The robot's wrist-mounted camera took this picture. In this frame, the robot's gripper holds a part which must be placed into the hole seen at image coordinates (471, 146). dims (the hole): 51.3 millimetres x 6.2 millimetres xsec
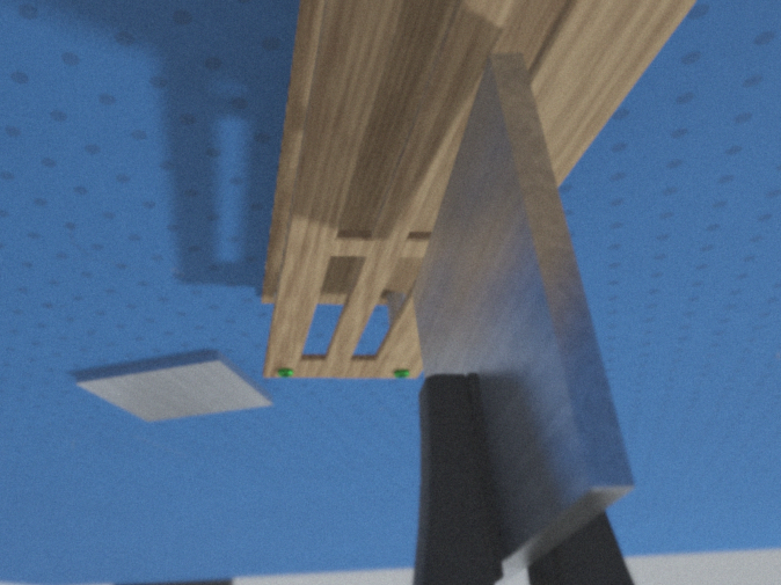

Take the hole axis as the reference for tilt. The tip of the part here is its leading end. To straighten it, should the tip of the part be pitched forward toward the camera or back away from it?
The tip should be pitched forward toward the camera.

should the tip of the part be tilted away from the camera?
no

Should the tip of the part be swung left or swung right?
It should be swung right.

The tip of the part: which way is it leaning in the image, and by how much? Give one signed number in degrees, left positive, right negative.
4°

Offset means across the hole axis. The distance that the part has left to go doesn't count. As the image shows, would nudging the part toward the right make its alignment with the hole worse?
No

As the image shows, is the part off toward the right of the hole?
No

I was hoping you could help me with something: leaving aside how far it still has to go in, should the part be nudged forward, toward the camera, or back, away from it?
forward

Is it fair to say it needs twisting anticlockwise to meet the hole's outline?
No

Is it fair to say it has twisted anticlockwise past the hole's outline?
Yes

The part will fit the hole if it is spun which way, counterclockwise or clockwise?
clockwise
